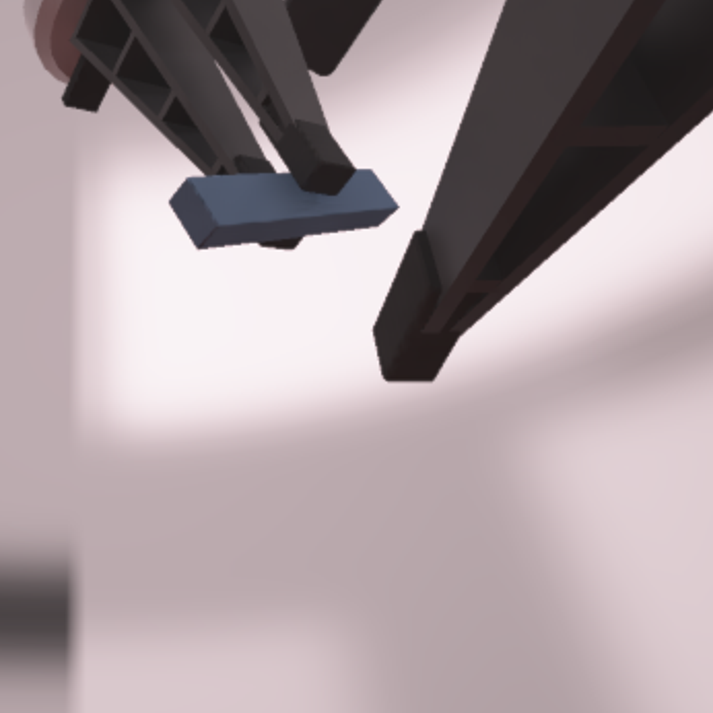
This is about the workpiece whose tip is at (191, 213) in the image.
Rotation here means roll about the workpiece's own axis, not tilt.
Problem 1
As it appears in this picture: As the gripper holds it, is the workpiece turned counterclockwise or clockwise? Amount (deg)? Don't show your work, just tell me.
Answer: Clockwise, 7°
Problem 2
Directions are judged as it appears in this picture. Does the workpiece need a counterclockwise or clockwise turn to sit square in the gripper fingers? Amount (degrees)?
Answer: Counterclockwise, 7°
